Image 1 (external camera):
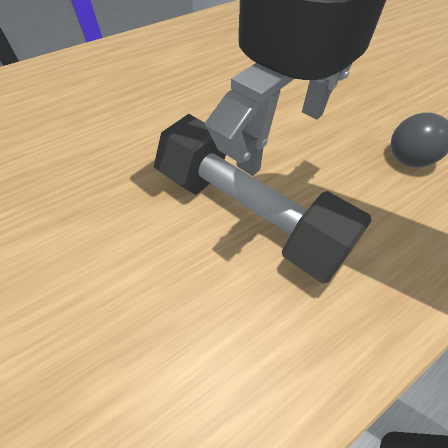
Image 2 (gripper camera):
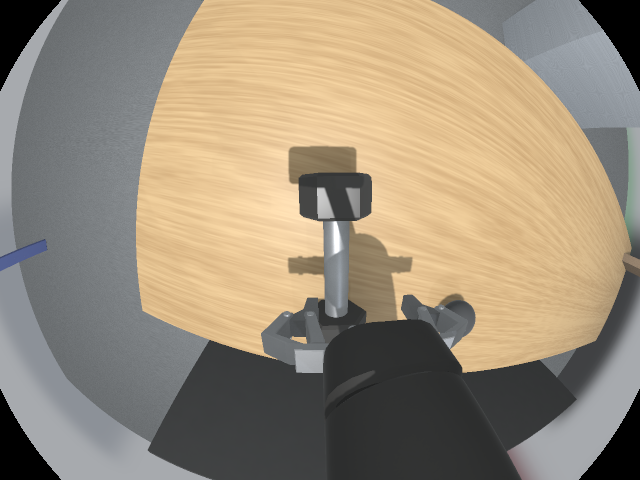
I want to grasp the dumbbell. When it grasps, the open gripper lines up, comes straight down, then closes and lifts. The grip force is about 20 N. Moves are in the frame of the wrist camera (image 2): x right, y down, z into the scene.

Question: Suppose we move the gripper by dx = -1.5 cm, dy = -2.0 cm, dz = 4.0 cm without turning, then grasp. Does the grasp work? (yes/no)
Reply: no

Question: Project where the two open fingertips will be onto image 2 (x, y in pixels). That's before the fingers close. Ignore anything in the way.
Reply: (302, 271) and (373, 271)

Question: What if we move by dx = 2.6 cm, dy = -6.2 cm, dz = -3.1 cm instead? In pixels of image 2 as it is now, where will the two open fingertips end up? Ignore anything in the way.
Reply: (361, 220) and (453, 222)

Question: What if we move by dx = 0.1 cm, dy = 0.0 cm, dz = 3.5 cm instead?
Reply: (319, 294) and (389, 292)

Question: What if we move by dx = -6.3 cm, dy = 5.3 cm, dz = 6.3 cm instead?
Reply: (262, 331) and (322, 333)

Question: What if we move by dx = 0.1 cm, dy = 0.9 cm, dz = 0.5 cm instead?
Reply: (318, 314) and (399, 311)

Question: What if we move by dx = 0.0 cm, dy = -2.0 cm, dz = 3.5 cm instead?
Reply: (318, 273) and (389, 272)

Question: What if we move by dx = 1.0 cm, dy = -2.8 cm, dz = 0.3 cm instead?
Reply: (331, 268) and (413, 266)

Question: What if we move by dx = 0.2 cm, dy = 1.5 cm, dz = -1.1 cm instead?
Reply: (321, 328) and (408, 323)

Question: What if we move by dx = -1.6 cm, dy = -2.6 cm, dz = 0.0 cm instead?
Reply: (297, 271) and (385, 271)
